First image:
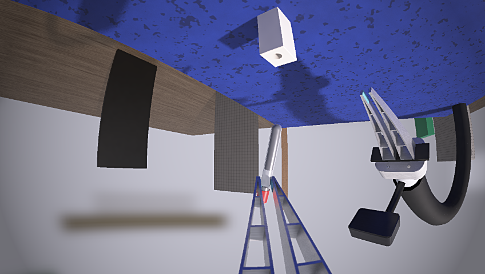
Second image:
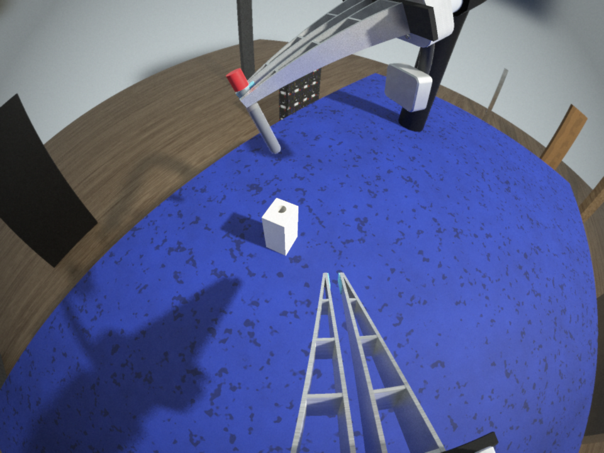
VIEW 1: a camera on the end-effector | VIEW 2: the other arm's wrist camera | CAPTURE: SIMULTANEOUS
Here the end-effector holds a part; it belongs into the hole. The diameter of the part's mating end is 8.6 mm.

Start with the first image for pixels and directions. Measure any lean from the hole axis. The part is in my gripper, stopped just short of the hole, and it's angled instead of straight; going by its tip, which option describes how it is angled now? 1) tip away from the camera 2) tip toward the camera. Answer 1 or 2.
2

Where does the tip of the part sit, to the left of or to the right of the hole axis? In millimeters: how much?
3 mm left

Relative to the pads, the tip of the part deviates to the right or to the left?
right
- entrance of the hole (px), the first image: (276, 56)
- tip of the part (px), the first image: (277, 123)
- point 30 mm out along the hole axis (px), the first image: (279, 85)
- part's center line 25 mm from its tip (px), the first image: (271, 153)
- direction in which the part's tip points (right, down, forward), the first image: [0.15, -0.96, -0.22]
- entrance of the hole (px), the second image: (281, 209)
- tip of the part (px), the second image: (277, 152)
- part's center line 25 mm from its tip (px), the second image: (263, 126)
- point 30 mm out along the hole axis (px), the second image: (280, 186)
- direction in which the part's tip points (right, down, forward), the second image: [0.34, 0.55, 0.76]
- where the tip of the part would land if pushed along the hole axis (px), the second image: (279, 206)
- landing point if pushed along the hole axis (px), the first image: (273, 56)
